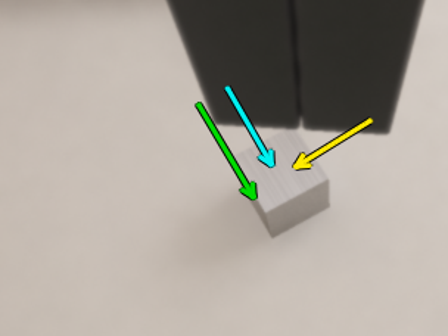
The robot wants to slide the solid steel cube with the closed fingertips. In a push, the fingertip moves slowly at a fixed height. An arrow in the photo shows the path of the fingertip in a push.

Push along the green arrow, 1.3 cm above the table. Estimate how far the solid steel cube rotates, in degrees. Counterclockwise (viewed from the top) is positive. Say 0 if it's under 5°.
55
